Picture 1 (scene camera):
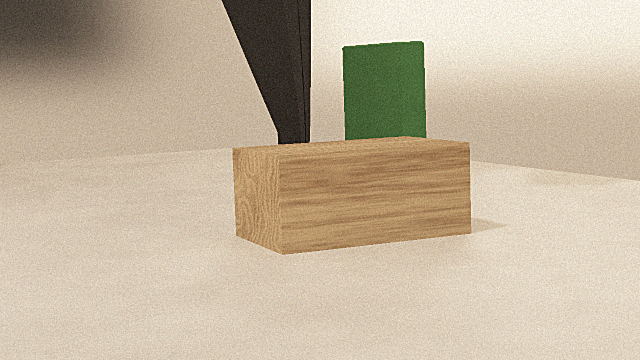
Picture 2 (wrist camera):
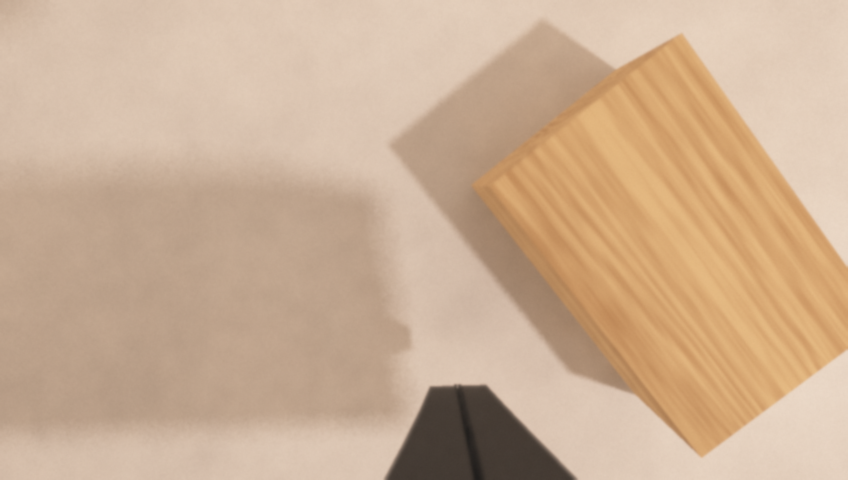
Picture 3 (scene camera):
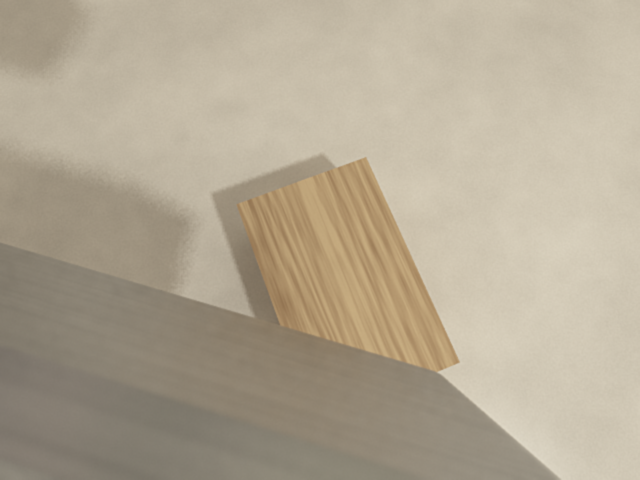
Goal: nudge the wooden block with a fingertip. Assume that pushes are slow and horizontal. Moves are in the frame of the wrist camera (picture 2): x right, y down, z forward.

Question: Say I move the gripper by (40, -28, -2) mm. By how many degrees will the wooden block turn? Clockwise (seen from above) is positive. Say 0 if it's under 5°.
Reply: 0
